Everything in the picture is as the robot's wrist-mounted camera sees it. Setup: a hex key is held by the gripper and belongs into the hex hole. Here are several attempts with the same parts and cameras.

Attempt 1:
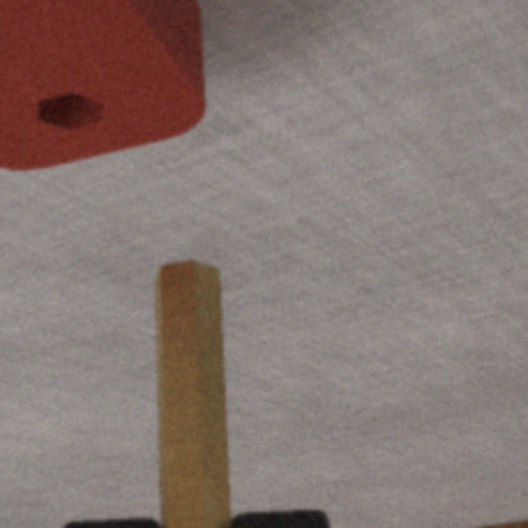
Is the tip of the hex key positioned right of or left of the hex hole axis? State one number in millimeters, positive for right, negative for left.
+11.7
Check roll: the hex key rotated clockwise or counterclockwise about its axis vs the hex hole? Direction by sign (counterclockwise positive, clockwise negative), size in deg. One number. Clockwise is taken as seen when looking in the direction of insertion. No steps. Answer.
-4
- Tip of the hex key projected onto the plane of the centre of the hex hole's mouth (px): (179, 121)
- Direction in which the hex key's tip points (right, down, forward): [-0.05, -0.95, 0.31]

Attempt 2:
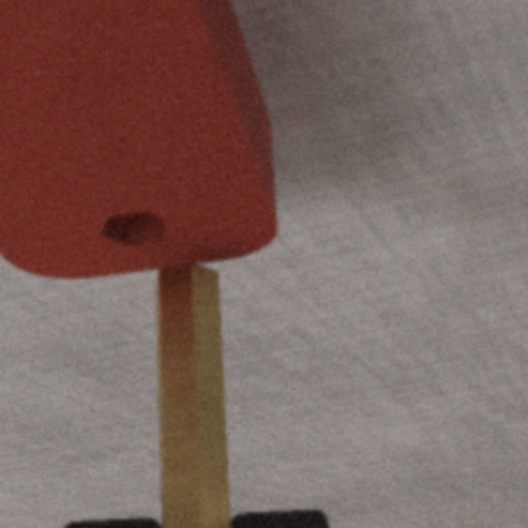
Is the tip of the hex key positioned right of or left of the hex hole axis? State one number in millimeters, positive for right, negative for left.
+4.9
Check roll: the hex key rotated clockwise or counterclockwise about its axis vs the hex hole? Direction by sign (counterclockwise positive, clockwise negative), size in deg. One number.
+9
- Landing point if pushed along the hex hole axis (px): (185, 254)
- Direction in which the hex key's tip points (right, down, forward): [-0.05, -0.93, 0.36]

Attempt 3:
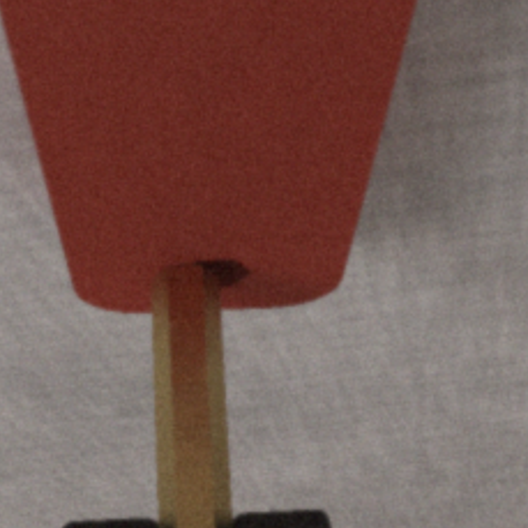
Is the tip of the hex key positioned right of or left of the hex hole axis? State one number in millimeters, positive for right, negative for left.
-3.3
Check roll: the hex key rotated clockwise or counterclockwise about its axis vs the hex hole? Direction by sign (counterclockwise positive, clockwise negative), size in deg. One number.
0
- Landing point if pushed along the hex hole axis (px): (184, 274)
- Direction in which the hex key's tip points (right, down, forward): [-0.06, -0.93, 0.36]

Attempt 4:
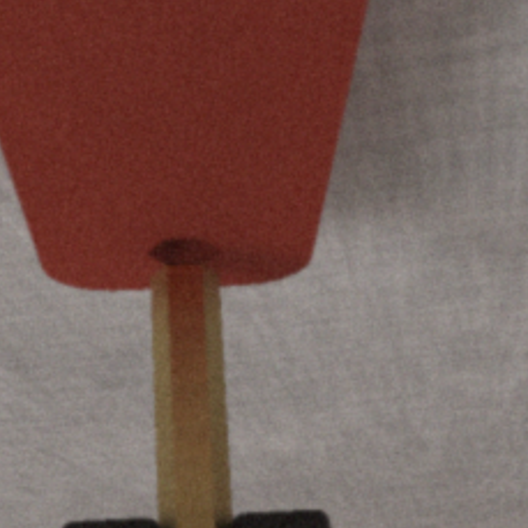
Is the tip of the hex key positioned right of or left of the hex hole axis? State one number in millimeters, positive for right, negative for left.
0.0
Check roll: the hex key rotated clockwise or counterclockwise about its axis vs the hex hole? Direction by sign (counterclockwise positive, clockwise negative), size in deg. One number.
0
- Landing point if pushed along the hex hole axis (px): (183, 252)
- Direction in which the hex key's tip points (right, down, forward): [-0.06, -0.94, 0.33]

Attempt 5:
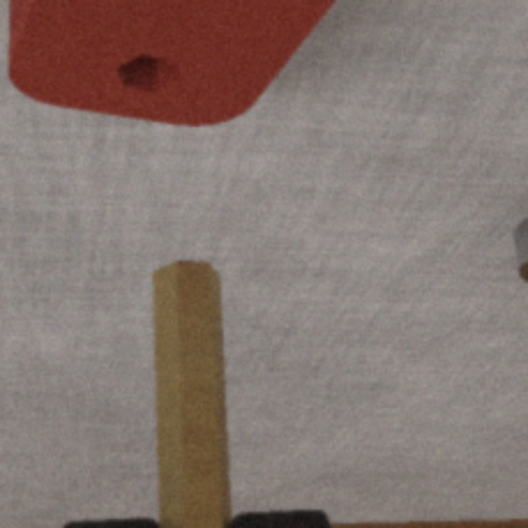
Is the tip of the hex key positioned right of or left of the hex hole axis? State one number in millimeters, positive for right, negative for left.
+3.3
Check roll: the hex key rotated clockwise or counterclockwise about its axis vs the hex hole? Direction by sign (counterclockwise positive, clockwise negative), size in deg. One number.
+7
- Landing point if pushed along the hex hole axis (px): (179, 63)
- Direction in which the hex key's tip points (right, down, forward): [-0.05, -0.95, 0.31]

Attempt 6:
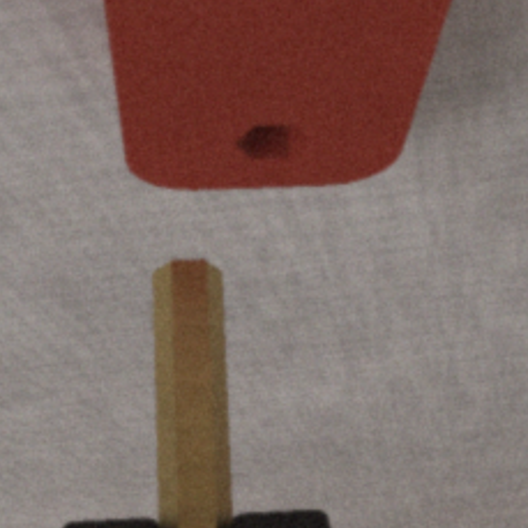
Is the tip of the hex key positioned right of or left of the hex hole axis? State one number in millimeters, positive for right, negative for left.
-9.6
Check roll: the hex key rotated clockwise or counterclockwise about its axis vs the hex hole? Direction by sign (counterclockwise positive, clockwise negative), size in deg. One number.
-3
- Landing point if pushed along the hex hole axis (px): (183, 171)
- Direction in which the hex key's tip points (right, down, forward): [-0.04, -0.96, 0.28]
